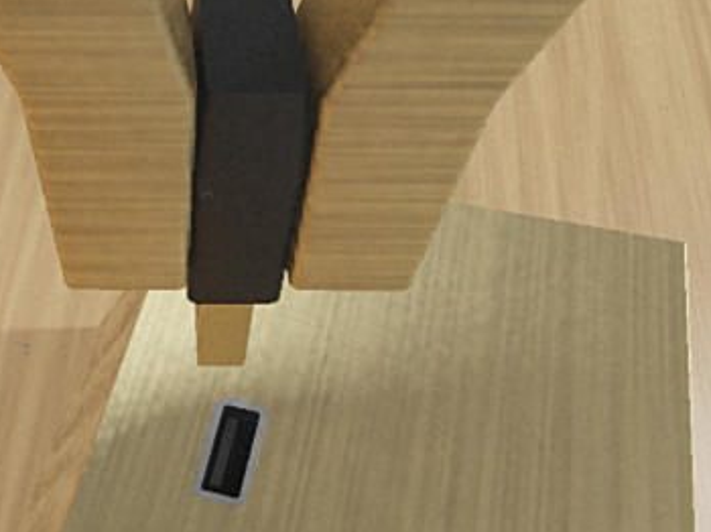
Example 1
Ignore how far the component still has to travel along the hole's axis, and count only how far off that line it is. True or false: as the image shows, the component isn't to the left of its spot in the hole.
False
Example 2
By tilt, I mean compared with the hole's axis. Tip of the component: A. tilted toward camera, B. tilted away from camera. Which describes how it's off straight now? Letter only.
A
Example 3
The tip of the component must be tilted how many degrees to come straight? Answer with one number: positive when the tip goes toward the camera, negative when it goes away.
-5.2°
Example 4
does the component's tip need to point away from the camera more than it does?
yes
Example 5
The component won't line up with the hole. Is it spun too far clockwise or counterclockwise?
It's spun 17.1° too far counterclockwise.
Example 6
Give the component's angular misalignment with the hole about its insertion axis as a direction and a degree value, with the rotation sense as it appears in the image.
anticlockwise 17.1 deg
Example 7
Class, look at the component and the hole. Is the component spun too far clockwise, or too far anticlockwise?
anticlockwise
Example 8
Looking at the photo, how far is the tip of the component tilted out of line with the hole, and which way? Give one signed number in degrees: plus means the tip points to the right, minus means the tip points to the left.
-3.1°
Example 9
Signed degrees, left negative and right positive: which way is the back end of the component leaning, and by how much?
+3.1°
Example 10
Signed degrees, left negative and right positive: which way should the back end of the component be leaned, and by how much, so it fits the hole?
-3.1°
